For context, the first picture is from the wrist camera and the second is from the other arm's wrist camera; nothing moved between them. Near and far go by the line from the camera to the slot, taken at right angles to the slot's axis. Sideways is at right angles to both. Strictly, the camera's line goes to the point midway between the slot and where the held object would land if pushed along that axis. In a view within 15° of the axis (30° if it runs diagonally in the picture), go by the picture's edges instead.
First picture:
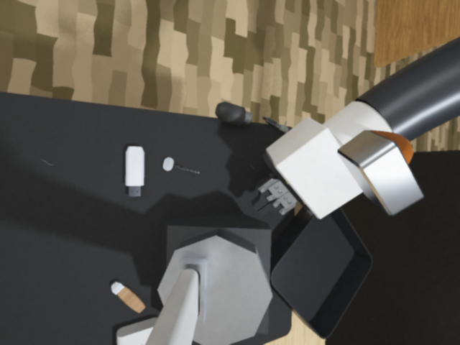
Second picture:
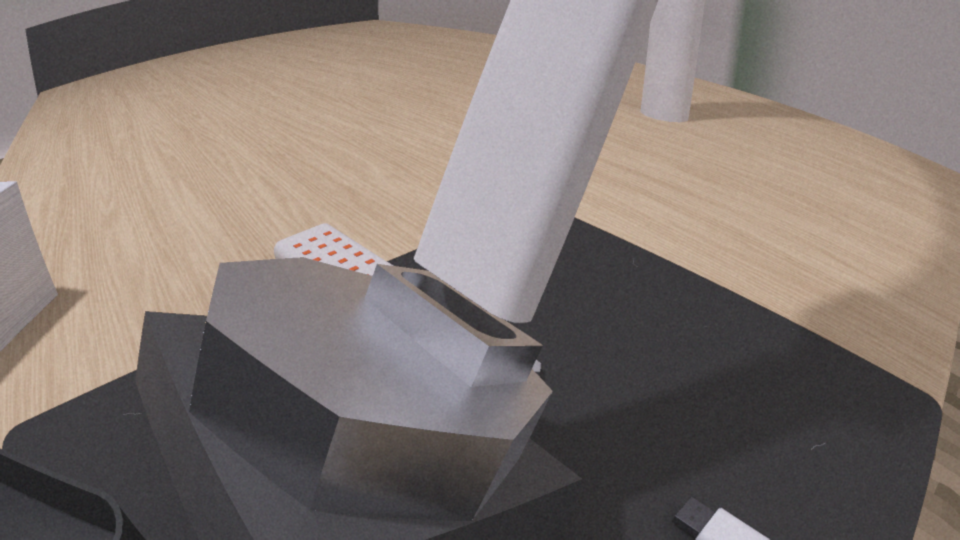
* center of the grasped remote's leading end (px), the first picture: (188, 294)
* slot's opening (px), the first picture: (190, 293)
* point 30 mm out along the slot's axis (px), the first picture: (181, 315)
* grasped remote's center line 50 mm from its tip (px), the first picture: (174, 337)
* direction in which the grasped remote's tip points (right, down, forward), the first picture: [0.00, 0.00, 1.00]
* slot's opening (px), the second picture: (455, 302)
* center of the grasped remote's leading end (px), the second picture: (469, 287)
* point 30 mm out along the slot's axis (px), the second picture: (492, 211)
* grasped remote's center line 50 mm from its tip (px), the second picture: (531, 128)
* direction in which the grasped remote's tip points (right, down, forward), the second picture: [-0.35, 0.90, 0.24]
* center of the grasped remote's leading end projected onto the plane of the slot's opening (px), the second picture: (461, 306)
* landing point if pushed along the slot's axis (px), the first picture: (190, 290)
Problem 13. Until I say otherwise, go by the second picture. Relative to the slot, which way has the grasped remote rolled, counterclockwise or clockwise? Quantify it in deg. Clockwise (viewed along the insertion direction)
counterclockwise, 2 deg
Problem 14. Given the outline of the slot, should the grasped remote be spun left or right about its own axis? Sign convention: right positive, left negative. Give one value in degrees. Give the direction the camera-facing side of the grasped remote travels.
-2
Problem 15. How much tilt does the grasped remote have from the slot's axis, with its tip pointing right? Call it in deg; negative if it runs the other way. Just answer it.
1
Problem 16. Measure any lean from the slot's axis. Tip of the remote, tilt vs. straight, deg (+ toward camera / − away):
-3°
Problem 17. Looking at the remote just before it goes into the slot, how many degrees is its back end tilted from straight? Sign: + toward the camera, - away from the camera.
+3°
